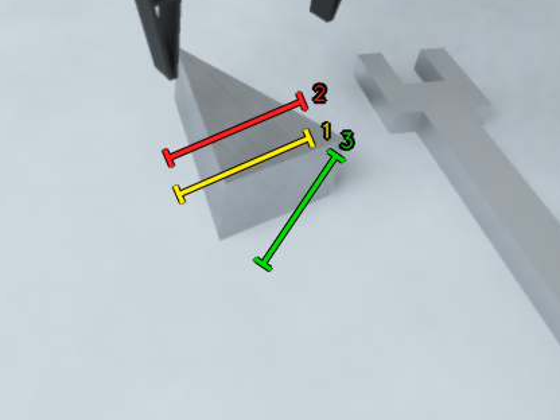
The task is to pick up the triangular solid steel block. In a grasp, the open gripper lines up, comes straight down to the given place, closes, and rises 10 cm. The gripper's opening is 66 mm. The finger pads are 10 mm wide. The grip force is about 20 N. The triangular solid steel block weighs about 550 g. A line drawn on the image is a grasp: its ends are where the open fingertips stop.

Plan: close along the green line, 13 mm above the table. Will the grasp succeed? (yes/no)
no
